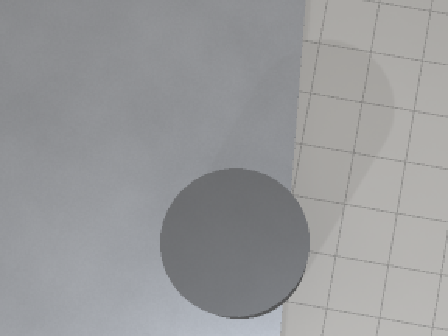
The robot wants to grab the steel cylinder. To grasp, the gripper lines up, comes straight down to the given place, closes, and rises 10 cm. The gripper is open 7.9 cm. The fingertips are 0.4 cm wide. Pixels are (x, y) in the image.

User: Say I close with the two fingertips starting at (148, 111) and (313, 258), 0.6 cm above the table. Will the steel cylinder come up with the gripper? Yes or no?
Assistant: No
